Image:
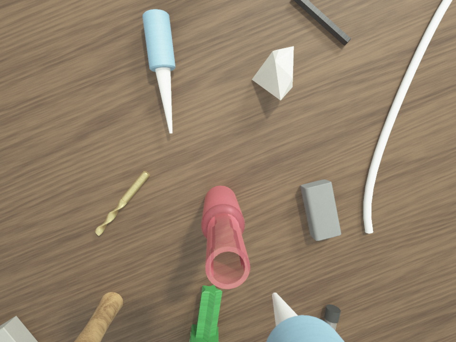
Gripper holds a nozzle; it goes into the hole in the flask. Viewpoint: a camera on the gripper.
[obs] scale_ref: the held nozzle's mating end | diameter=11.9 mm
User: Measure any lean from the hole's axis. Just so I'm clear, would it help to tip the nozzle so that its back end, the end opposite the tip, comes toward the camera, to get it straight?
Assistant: No
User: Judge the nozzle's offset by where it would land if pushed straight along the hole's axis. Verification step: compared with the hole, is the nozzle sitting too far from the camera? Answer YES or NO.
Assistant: YES
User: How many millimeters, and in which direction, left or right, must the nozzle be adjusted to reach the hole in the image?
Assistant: 16.9 mm, left
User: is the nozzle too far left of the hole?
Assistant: no
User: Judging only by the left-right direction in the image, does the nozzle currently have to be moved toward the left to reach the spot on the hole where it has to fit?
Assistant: Yes
